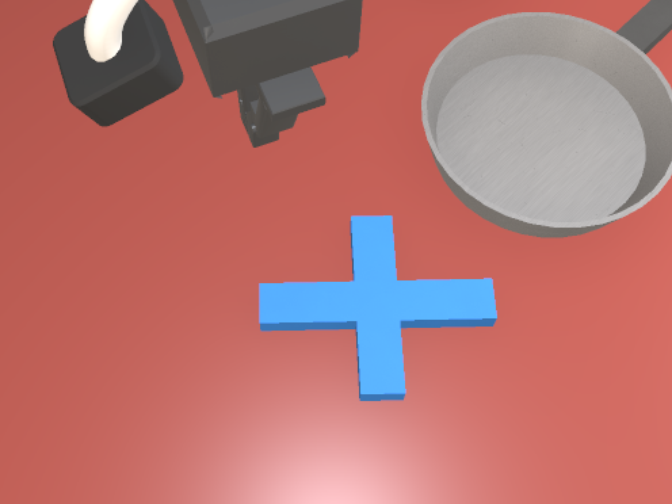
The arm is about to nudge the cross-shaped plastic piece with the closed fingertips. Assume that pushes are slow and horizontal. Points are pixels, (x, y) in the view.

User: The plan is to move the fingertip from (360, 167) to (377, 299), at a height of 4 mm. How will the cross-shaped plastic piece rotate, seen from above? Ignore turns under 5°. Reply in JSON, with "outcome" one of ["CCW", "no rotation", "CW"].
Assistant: {"outcome": "no rotation"}
